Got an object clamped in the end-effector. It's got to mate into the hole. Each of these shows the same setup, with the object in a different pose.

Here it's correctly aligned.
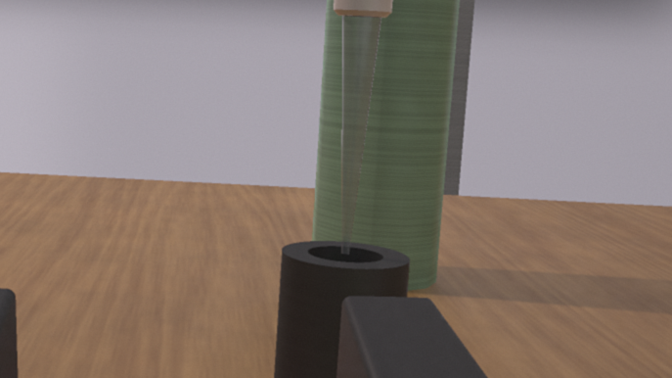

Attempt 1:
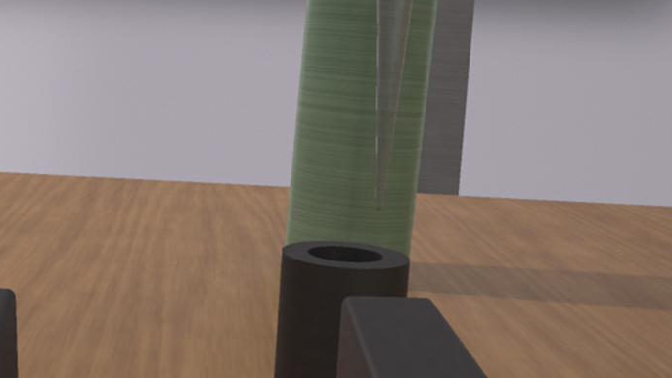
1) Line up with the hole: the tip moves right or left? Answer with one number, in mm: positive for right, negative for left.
-6
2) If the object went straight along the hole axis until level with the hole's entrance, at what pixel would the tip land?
x=375, y=252

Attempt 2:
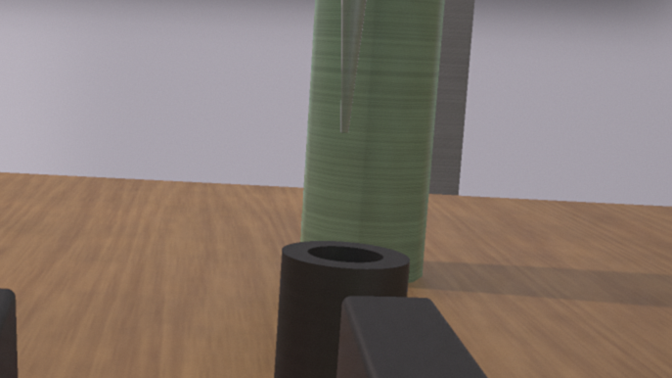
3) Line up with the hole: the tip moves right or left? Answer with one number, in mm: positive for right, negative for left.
2
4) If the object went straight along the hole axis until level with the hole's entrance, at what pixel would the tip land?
x=336, y=245
